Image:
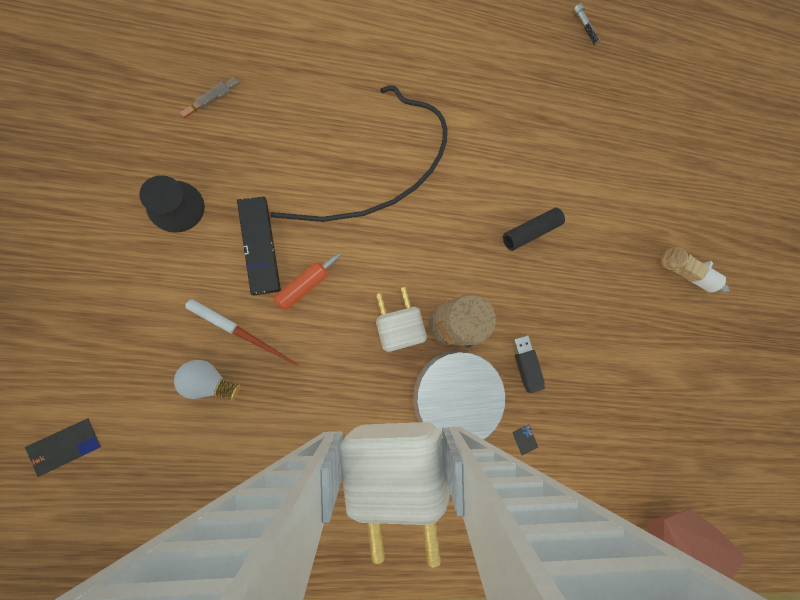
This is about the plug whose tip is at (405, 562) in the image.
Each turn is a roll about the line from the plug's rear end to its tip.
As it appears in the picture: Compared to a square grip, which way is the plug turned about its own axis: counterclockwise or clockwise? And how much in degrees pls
18° clockwise

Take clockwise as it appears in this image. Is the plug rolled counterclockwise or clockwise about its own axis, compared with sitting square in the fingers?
Clockwise
